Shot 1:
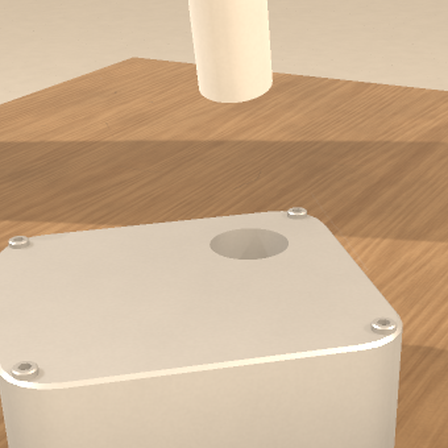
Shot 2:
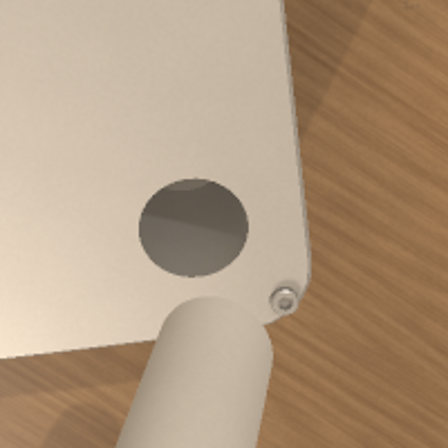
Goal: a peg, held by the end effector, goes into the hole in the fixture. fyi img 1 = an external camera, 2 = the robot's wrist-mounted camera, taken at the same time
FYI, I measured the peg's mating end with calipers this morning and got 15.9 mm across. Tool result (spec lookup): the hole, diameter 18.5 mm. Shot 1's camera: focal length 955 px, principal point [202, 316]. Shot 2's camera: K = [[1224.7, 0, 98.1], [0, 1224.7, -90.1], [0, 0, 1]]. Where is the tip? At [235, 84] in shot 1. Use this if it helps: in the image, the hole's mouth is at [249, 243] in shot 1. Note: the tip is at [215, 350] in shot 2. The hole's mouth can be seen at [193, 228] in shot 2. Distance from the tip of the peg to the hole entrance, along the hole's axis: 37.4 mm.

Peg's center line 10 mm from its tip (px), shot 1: [231, 41]
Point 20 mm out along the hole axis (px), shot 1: [248, 161]
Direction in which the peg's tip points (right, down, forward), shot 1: [0.11, 0.74, 0.66]
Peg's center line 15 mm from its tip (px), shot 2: [197, 411]
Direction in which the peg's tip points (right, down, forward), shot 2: [0.24, -0.17, 0.96]
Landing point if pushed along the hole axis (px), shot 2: [194, 215]
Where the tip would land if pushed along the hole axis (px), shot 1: [238, 243]
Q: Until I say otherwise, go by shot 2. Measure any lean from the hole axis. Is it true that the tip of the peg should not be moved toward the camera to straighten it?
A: No
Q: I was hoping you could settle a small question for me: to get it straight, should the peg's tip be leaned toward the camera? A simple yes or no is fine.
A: Yes
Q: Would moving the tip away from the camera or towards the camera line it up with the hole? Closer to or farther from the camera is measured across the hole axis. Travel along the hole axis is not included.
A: Away
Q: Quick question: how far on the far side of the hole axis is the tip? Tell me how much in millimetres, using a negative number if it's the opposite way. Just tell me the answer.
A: -2.4
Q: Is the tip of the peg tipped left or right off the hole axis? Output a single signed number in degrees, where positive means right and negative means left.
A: 12.8
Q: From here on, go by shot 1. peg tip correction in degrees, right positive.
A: -3.8
